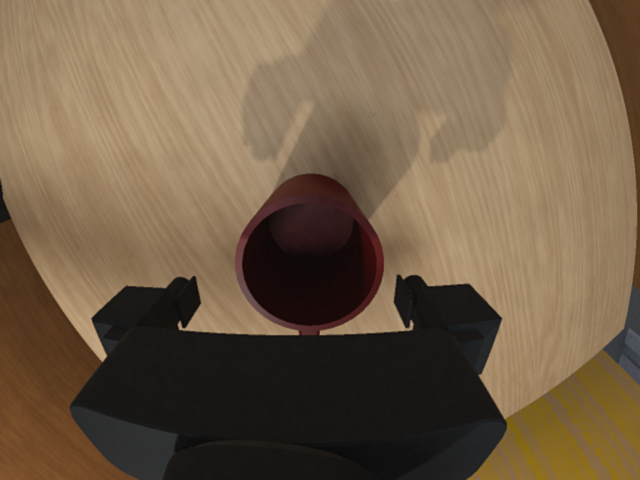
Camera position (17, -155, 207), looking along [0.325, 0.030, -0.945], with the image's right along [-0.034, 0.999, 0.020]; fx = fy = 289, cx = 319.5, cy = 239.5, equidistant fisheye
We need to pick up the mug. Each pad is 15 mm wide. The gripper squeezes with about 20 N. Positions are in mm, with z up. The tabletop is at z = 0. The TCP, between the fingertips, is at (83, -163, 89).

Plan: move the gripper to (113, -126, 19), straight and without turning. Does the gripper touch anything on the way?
Yes

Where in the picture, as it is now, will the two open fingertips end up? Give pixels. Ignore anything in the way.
(285, 281) and (411, 278)

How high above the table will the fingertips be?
19 mm

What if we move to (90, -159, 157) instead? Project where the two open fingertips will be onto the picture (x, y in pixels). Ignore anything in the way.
(147, 406) and (450, 409)
